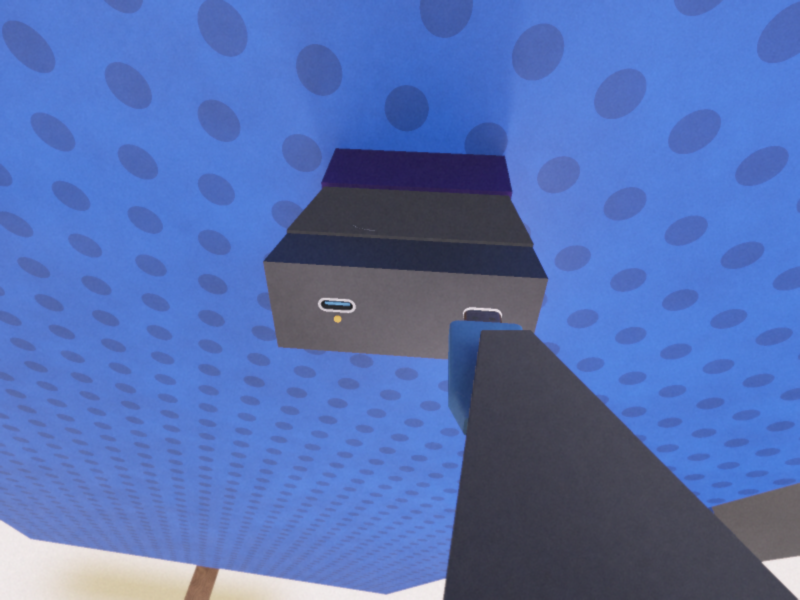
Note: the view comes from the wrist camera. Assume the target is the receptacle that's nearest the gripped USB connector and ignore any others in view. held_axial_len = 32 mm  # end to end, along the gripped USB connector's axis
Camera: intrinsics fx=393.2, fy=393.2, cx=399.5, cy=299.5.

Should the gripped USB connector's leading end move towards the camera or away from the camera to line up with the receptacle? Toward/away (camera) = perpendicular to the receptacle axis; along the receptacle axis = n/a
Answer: away
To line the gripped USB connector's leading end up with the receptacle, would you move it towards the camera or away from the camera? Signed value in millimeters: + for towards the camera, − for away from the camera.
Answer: -7.6
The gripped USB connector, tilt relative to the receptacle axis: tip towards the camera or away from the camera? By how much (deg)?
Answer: 0 deg
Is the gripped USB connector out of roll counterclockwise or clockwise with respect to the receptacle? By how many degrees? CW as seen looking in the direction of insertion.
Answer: counterclockwise, 2 deg
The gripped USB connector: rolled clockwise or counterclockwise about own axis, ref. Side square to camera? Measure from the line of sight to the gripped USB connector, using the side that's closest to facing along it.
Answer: clockwise
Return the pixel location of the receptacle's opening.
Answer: (482, 314)
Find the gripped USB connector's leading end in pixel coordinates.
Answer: (482, 314)
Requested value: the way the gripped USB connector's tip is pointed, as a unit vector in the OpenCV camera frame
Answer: [0.11, -0.53, 0.84]
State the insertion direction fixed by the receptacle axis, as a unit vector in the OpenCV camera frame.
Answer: [0.08, -0.53, 0.85]
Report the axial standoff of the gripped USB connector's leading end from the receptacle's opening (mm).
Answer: 11.0 mm
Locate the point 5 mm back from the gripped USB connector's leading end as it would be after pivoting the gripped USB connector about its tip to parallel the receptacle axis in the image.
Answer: (484, 327)
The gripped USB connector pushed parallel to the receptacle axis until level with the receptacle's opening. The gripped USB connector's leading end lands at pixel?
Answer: (477, 290)
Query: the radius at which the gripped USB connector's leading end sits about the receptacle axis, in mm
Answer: 7.6 mm
